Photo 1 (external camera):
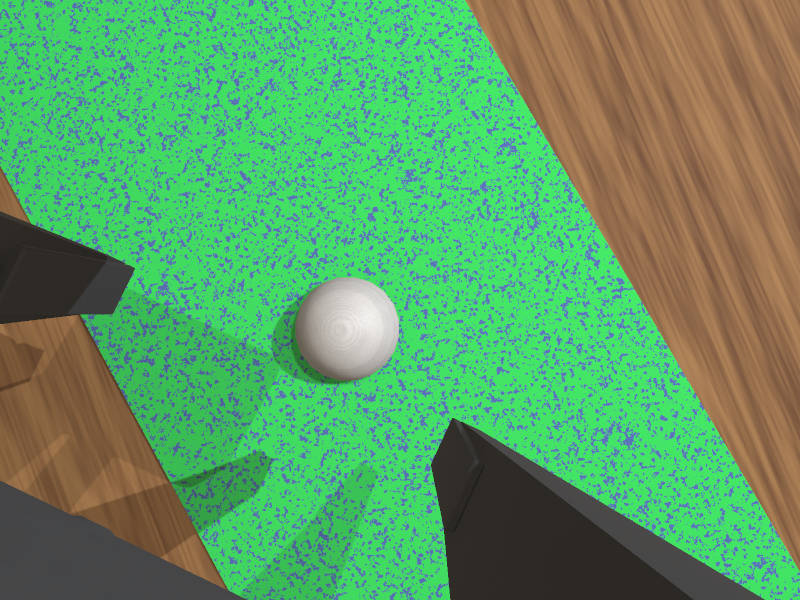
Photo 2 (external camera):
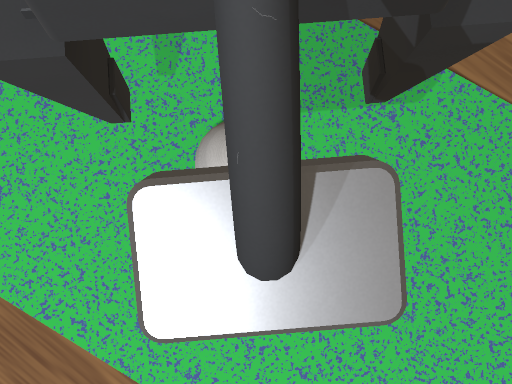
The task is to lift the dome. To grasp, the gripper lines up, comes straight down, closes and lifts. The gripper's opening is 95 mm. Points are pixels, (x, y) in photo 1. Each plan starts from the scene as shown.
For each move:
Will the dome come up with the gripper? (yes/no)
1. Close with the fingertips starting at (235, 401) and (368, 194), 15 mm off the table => no
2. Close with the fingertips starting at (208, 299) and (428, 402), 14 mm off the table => no
